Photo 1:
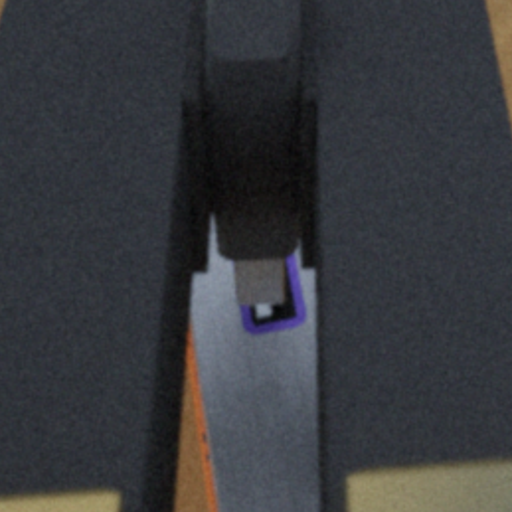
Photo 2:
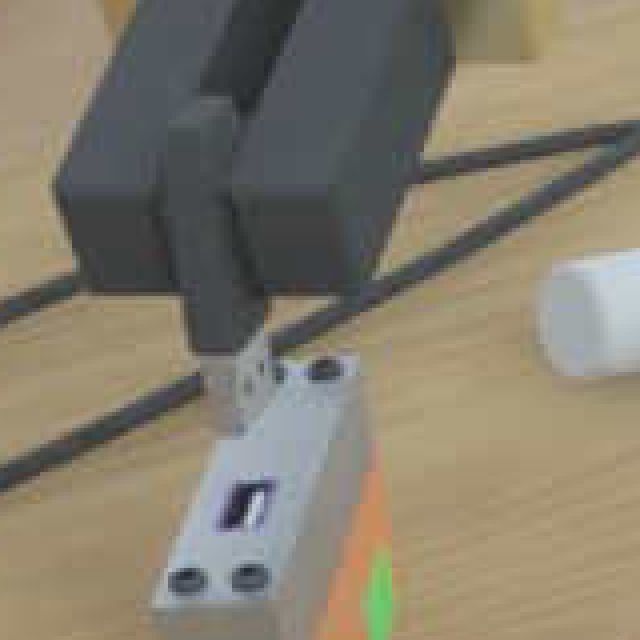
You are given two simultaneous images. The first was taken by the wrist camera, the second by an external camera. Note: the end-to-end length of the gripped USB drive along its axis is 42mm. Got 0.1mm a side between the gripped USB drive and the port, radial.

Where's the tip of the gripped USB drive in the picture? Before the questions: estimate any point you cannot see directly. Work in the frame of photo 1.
(260, 248)
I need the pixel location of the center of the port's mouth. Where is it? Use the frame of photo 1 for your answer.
(265, 270)
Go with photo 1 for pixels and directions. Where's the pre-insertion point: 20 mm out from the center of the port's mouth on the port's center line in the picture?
(268, 181)
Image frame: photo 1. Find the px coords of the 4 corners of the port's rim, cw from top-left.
(234, 223), (278, 215), (298, 318), (252, 327)
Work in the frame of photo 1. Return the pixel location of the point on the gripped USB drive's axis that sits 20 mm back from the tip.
(257, 149)
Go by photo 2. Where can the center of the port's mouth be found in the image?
(246, 504)
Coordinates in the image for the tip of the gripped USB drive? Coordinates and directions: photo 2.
(244, 417)
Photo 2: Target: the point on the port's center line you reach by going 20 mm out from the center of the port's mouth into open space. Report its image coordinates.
(221, 366)
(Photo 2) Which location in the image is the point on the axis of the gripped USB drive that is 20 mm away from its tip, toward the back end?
(223, 276)
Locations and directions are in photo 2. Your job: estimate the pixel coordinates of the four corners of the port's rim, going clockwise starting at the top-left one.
(236, 484), (272, 481), (256, 525), (220, 528)
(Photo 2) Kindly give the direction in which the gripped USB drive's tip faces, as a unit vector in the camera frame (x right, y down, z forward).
[0.21, 0.87, 0.45]
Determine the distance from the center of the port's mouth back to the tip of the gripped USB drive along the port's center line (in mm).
11.3 mm
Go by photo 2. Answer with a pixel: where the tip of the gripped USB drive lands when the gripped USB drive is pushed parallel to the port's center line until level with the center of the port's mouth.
(258, 494)
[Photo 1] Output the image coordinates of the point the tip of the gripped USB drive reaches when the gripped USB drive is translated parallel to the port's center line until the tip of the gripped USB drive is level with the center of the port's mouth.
(260, 295)
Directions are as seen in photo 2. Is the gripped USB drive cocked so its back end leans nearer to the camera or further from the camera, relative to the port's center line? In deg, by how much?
0 degrees
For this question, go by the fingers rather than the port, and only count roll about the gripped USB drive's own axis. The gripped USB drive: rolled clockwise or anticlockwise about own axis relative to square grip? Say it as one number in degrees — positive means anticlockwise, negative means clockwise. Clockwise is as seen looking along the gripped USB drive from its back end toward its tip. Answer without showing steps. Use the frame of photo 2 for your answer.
0
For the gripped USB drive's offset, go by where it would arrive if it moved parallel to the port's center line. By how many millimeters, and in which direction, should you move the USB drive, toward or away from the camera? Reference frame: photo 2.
2.4 mm toward the camera
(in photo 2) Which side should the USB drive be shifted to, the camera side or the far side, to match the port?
The camera side, 2.4 mm.
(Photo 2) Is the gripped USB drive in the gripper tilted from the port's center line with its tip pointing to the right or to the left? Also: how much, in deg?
left, 1 degree
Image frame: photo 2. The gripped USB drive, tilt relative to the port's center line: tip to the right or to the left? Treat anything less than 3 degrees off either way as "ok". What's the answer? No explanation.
ok
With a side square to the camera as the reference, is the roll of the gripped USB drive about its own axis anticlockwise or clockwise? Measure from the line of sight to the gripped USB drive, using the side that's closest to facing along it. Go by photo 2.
clockwise
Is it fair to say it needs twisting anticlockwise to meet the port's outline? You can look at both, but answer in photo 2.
Yes
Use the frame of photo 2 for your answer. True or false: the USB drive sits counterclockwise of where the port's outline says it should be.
False.
